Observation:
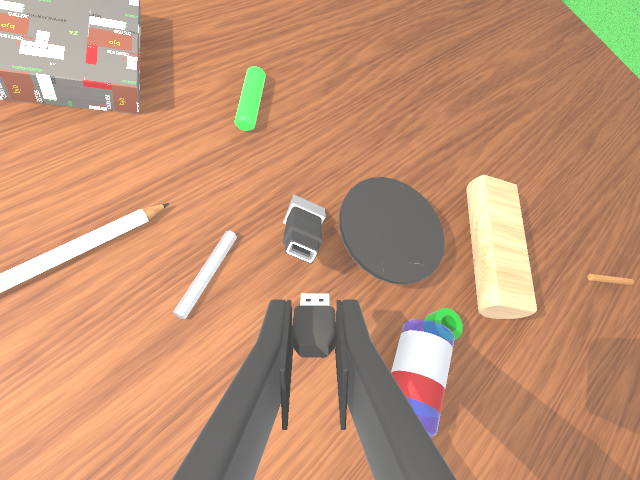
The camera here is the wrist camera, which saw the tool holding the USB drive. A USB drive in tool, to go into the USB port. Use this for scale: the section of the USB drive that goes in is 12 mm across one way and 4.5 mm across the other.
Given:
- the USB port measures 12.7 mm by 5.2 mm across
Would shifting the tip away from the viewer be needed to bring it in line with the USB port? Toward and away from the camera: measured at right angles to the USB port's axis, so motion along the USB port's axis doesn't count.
No
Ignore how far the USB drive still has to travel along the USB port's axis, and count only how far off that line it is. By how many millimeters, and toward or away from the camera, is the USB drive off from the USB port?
1.7 mm away from the camera.
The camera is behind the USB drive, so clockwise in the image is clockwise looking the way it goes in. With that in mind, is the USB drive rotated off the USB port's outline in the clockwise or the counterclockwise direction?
It's rotated off in the counterclockwise direction.
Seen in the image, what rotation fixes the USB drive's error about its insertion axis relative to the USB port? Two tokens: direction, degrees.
clockwise 25
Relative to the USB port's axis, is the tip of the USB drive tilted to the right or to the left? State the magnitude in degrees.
1° right
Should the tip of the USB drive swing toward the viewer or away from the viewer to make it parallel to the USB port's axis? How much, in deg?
0°
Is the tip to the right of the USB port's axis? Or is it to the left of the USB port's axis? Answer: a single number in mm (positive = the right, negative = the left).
7.1
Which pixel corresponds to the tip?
[315, 297]
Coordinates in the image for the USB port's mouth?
[301, 252]
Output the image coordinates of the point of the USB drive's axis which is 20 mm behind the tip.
[314, 325]
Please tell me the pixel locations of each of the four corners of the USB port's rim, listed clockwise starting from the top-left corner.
[292, 243], [314, 252], [310, 261], [288, 251]
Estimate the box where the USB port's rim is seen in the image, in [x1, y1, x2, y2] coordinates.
[288, 243, 314, 261]
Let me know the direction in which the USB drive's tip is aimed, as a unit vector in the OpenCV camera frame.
[0.02, -0.41, 0.91]
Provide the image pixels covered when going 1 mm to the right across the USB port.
2.0
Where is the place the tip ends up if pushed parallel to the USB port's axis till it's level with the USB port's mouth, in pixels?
[315, 255]
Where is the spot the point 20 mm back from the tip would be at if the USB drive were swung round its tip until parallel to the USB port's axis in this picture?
[314, 325]
